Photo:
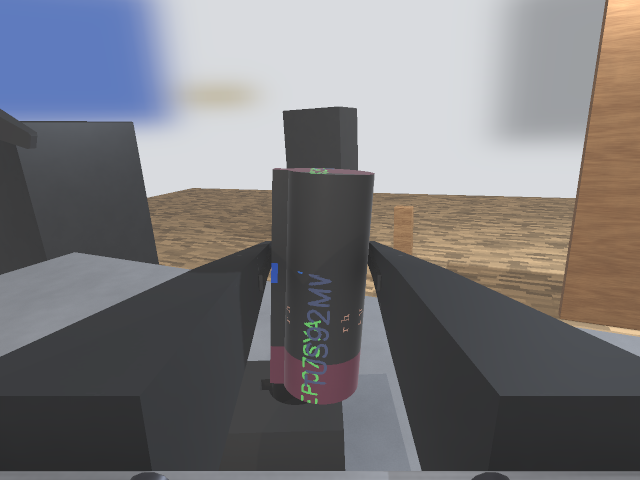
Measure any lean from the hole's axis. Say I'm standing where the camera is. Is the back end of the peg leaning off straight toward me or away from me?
Away
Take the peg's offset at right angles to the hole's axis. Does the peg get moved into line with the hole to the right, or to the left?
left
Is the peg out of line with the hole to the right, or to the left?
right
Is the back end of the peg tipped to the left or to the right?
right
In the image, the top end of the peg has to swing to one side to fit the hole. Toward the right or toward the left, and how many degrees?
Toward the left, 5°
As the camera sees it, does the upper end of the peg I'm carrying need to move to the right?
No
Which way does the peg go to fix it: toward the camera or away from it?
Away from the camera, 35 mm.
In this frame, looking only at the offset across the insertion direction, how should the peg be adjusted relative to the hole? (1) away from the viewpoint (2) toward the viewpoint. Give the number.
1
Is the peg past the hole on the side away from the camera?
No
